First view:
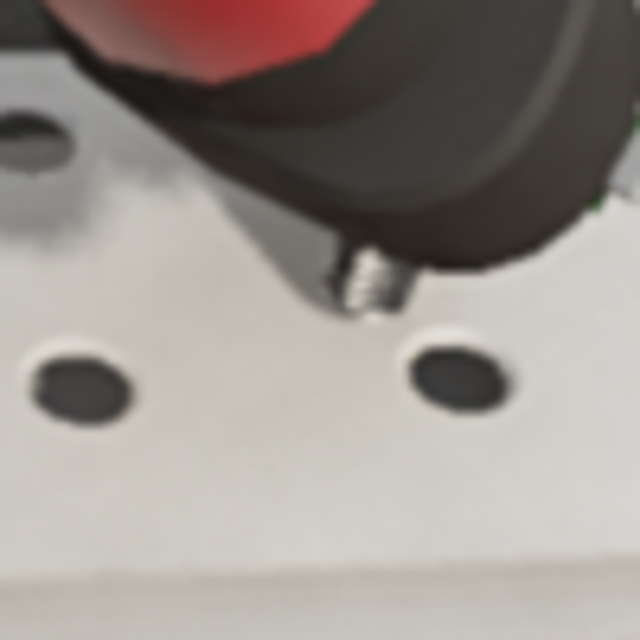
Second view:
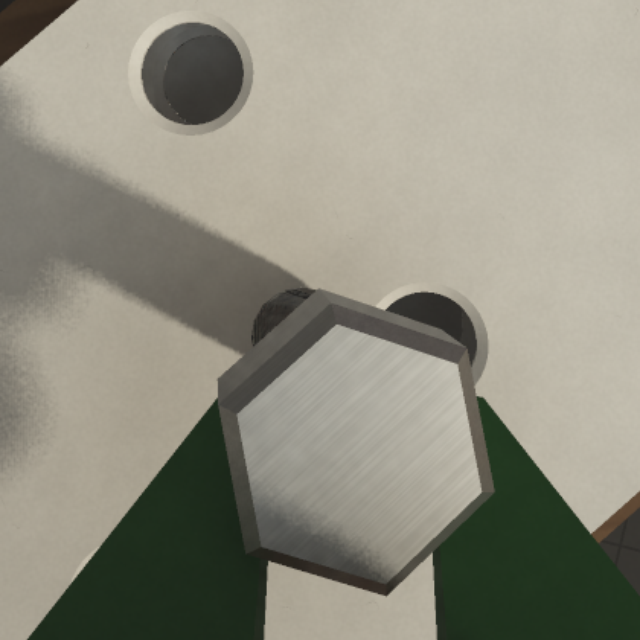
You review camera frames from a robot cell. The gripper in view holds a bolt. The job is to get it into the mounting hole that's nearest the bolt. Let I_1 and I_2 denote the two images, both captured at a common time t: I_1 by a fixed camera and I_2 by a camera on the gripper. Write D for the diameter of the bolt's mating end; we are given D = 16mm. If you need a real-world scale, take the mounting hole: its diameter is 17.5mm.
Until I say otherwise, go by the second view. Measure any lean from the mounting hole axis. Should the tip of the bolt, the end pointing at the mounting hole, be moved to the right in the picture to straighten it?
Yes
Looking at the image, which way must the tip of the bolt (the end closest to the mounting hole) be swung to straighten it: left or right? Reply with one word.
right
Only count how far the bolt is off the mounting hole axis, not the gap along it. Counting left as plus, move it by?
-20 mm
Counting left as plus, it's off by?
20 mm
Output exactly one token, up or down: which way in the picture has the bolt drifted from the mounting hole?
up
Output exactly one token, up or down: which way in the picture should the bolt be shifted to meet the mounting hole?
down
